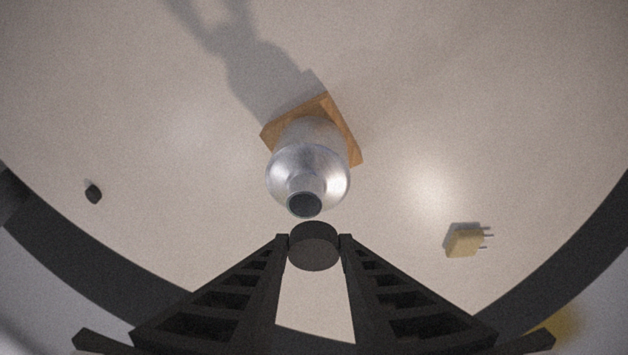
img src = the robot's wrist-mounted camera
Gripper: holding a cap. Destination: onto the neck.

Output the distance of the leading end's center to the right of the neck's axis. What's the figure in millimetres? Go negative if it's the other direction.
6.1
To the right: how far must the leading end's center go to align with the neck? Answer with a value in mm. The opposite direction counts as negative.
-6.1
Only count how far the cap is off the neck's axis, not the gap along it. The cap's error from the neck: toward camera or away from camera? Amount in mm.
Away from camera, 7.9 mm.
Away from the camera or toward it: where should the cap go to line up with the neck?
Toward it
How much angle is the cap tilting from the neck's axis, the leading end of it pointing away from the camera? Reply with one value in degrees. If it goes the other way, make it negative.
0
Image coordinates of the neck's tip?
(303, 205)
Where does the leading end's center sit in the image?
(313, 237)
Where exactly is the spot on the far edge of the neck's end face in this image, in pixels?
(302, 219)
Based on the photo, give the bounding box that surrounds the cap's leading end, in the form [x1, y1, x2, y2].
[289, 219, 338, 253]
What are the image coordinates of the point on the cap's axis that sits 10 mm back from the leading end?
(313, 254)
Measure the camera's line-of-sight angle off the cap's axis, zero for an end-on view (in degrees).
46
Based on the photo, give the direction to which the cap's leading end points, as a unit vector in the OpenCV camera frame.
[0.00, -0.55, 0.84]
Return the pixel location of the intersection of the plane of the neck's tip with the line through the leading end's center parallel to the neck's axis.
(315, 219)
